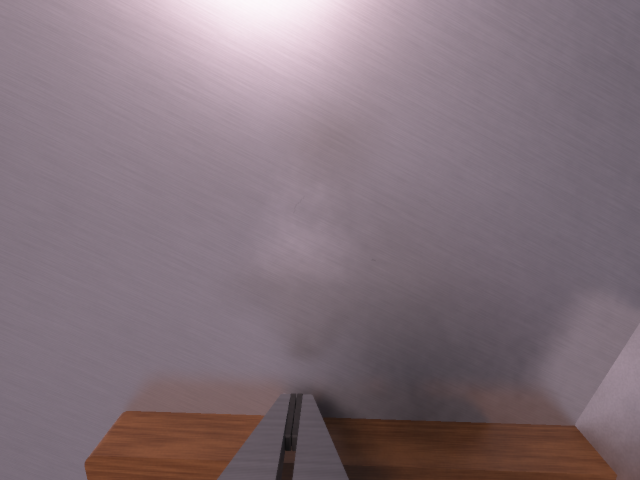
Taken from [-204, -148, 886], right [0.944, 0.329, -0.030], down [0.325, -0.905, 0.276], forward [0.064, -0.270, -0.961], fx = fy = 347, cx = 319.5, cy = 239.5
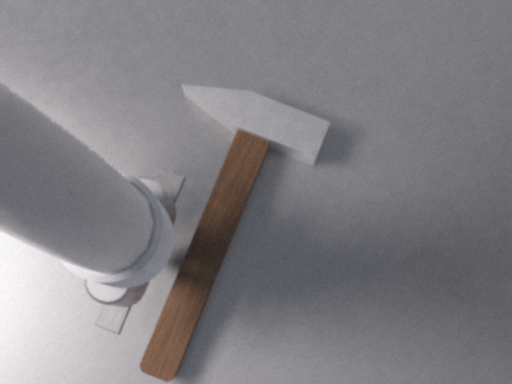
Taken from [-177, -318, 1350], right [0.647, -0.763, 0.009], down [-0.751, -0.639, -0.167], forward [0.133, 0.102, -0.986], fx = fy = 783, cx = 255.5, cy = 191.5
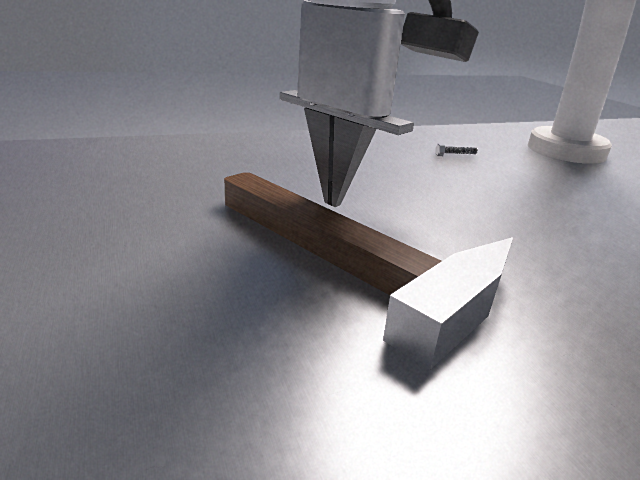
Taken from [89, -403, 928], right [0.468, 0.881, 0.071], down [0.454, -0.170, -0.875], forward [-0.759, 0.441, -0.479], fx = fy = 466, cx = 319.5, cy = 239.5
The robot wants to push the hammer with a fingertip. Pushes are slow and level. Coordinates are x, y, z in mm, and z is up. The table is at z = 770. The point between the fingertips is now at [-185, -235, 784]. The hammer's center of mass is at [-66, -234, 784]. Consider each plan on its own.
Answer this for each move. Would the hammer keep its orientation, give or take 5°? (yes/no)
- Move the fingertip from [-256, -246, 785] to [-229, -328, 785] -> no
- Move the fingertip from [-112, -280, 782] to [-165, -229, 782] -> no
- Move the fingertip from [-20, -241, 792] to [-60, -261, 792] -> no
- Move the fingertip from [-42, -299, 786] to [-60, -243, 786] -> yes
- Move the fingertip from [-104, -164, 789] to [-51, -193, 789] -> no
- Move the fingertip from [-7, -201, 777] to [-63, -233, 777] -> yes
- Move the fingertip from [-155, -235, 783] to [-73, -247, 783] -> no
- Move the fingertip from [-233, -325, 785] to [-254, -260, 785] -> no
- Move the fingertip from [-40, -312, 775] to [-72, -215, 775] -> yes
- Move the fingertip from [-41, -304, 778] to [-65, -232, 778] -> yes
